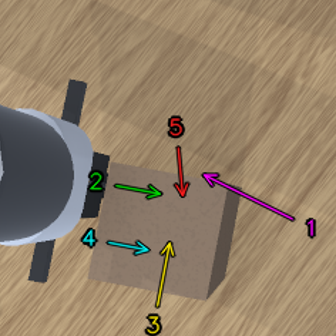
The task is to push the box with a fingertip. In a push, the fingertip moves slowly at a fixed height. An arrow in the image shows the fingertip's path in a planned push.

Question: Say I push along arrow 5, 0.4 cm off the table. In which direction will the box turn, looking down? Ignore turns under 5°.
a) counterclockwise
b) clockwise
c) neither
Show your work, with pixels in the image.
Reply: The push goes from (178, 147) to (182, 195).
In the image, it goes mostly down.
The center of mass is at (174, 227). Projected to the push's height, it's at (186, 224).
The push's line passes through the center of mass.
Pushing down, through the center of mass, slides it with almost no turn.
Answer: c
